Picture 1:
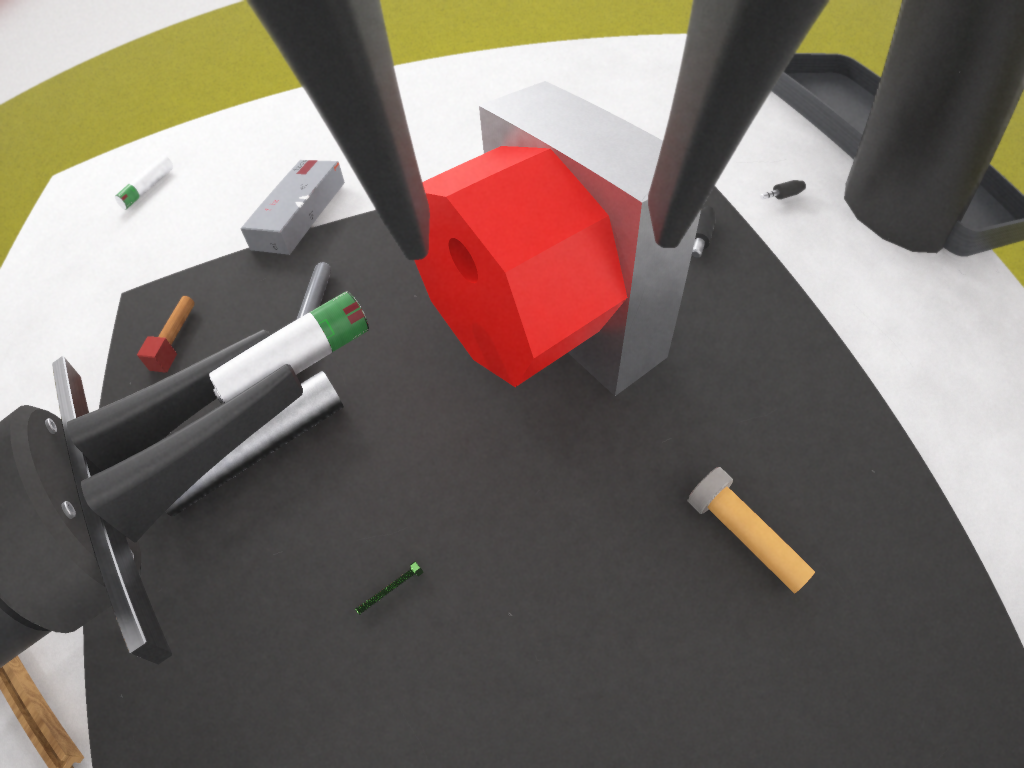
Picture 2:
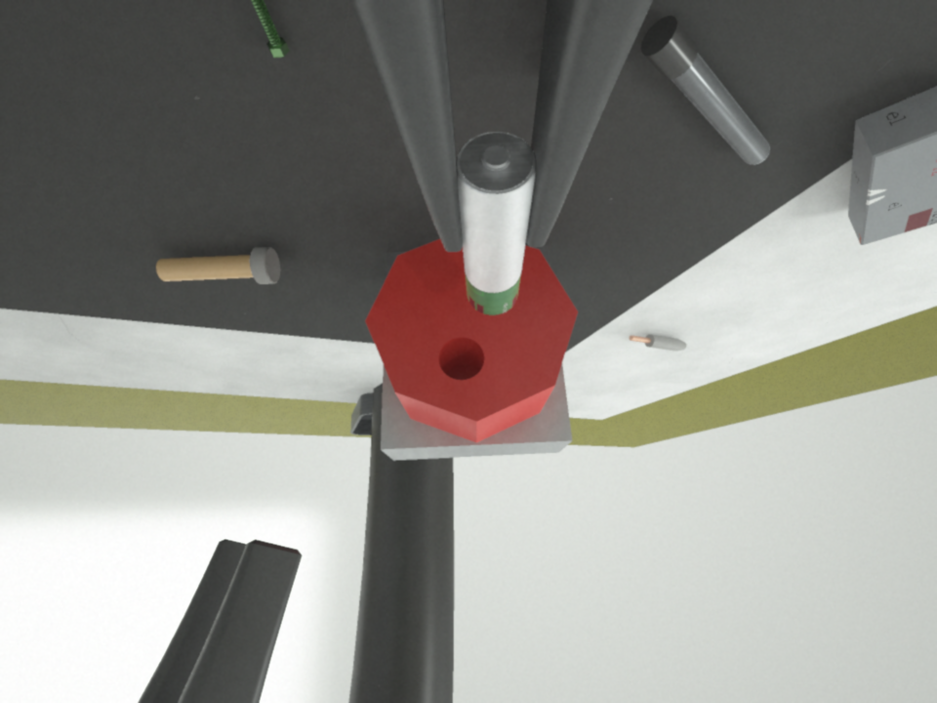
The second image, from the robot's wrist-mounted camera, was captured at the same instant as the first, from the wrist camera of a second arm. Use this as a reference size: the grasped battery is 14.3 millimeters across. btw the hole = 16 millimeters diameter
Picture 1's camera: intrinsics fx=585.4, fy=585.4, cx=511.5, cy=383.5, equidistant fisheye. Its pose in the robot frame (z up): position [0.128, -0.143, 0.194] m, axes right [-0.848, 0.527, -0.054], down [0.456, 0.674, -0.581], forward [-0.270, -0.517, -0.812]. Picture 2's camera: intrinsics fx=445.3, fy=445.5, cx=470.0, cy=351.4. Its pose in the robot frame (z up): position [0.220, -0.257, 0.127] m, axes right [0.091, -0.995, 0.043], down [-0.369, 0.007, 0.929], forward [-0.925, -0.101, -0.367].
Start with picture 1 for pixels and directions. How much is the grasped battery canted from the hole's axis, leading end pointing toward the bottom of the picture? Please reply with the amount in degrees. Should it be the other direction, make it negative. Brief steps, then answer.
Leading end at [357, 310]
50 mm back along its center line: [220, 394]
If it were straight, that would be at [221, 394]
The difference has a component of 0.2 px toward the top of the picture
At about 3.3 px/mm, that's 0.2 / 3.3 = 0.1 mm
Its tail end leans asin(0.1 / 50) = 0° that way
=> 0
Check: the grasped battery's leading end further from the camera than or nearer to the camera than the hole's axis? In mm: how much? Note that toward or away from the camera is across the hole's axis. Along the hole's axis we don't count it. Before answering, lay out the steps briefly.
Picture 1: leading end at [357, 310], hole at [462, 260]
Picture 2: leading end at [492, 292], hole at [461, 358]
Let g be the gap along the axis, d the offset away from picture 1's camera, and s the offset downward in picture 1
s ≈ -2.6 mm
In picture 1 it looks 36.3 mm out along the axis: 0.93 g + 0.36 d = 36.3
In picture 2 it looks 10.1 mm across the axis (right is positive): 0.73 d - 0.68 s = 10.1
Solving: g = 34.6 mm, d = 11.4 mm
=> Further, 11.4 mm
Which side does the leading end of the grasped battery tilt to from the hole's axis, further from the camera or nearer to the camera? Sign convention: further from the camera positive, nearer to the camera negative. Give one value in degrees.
2
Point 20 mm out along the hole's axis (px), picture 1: [408, 291]
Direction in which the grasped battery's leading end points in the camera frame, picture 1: [0.78, -0.52, 0.36]
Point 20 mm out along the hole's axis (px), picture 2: [459, 335]
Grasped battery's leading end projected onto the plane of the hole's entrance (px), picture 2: [488, 340]
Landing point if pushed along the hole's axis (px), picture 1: [448, 259]
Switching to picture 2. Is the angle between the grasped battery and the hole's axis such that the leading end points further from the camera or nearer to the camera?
Further
